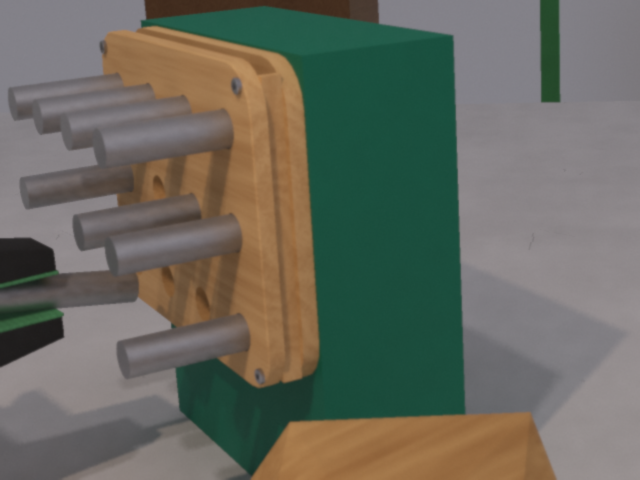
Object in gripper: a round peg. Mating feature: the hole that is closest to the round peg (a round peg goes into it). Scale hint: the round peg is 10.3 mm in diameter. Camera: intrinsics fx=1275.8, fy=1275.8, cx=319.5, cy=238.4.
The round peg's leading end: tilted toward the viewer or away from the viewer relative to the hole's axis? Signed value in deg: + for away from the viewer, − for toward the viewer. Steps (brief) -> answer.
If it were straight, the round peg would be seen about 73° from end-on
It's seen about 65° from end-on
Its back end leans 73 - 65 = 8° toward the viewer, so its leading end points away from the viewer
=> 8

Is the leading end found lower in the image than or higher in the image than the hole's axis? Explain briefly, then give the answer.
Leading end at (131, 285), hole at (167, 280)
Gap along the axis ≈ 12.4 mm
Pushed straight in, it lands at (170, 277)
Its miss has a component of 2.5 px toward the top of the picture
Scale that way ≈ 3.24 px/mm
Offset = 2.5 / 3.24 = 0.8 mm
=> Higher

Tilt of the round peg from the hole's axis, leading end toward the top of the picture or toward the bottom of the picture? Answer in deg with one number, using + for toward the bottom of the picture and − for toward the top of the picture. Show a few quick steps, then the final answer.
Leading end at (131, 285)
30 mm back along its center line: (37, 292)
If it were straight, that would be at (34, 305)
The difference has a component of 12.2 px toward the top of the picture
At about 3.43 px/mm, that's 12.2 / 3.43 = 3.6 mm
Its back end leans asin(3.6 / 30) = 7° that way, so its leading end points toward the bottom of the picture
=> 7

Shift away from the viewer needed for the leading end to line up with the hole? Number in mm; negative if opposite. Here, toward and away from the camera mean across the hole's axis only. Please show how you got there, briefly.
Leading end at (131, 285), hole at (167, 280)
Gap along the axis ≈ 12.4 mm
Pushed straight in, it lands at (170, 277)
Its miss has a component of 2.8 px toward the viewer
Scale that way ≈ 1.03 px/mm
Offset = 2.8 / 1.03 = 2.7 mm
=> 2.7

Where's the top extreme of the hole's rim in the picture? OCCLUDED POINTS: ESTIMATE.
(164, 263)

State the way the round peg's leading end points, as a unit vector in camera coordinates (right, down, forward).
[0.83, -0.05, 0.55]
